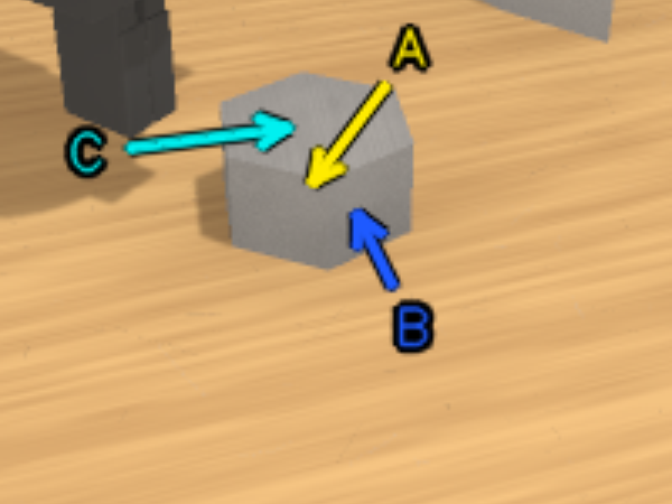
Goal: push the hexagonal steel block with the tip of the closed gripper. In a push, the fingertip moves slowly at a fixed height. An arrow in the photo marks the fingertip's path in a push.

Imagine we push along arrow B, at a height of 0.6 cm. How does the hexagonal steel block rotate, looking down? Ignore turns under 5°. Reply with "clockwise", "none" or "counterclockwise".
counterclockwise
